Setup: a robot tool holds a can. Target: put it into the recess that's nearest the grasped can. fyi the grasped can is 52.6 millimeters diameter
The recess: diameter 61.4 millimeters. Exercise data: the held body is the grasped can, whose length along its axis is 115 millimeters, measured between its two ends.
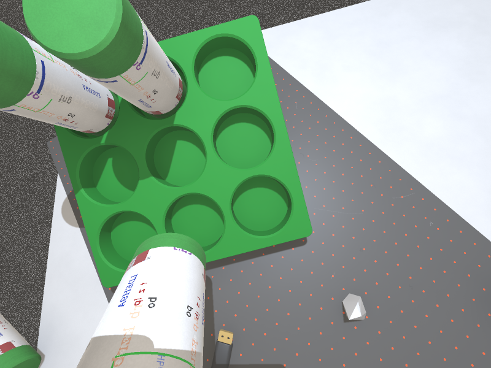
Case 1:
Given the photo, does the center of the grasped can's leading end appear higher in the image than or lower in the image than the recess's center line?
lower

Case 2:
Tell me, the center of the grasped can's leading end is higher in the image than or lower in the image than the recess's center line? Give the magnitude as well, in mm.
15.6 mm lower

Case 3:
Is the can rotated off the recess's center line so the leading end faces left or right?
left

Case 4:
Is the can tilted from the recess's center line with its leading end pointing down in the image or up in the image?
up

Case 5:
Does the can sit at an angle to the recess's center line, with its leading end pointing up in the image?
yes

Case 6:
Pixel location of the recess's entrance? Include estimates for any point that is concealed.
x=193, y=224

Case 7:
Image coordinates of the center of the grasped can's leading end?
x=171, y=259

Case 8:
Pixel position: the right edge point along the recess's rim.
x=223, y=224

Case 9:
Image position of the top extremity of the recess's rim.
x=193, y=194

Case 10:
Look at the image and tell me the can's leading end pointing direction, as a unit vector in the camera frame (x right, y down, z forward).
[-0.16, -0.37, 0.92]

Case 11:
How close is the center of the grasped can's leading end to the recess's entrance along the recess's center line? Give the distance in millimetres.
Unclear from this far: probably 35 to 57 mm. A closer look would help.

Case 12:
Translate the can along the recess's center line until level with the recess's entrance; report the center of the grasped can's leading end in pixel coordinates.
x=189, y=239
